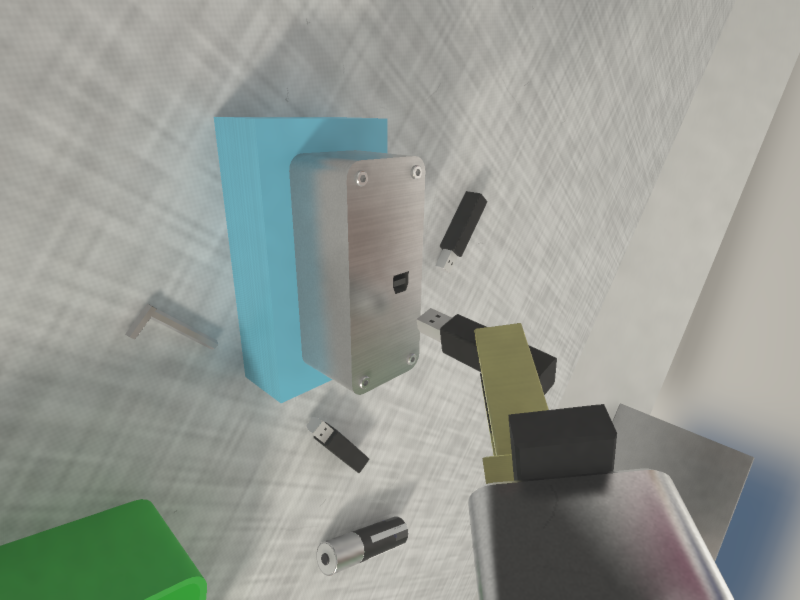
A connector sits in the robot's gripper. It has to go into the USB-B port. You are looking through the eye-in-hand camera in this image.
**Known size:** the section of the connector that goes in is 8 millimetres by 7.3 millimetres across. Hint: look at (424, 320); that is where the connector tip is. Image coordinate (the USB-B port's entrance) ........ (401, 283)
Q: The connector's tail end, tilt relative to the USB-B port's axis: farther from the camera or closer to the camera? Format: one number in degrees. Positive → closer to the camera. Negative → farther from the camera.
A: -3
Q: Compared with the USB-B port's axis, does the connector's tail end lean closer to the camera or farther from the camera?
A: farther
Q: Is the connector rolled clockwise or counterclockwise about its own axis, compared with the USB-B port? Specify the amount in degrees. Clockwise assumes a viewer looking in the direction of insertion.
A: counterclockwise, 17°
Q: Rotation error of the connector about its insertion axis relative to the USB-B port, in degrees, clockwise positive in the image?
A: -17
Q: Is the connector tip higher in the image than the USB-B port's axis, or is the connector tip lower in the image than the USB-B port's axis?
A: lower
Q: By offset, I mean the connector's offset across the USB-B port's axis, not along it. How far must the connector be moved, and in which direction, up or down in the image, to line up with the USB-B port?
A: 10.3 mm up
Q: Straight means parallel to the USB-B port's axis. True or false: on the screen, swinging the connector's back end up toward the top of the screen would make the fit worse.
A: False
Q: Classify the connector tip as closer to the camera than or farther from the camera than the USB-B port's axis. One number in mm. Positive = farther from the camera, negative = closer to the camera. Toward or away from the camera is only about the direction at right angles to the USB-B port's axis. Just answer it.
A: 6.5
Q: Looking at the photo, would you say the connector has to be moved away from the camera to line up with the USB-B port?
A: No
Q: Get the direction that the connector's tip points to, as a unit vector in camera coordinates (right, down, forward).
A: [-0.72, -0.33, 0.61]
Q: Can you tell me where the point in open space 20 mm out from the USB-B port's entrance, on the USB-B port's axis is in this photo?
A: (441, 297)
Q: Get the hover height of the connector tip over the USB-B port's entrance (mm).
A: 11.6 mm
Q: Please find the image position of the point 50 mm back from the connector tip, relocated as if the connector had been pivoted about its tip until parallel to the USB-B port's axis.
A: (546, 369)
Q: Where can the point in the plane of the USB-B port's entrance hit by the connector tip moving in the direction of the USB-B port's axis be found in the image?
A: (401, 312)
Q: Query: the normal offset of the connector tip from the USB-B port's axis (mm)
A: 12.1 mm
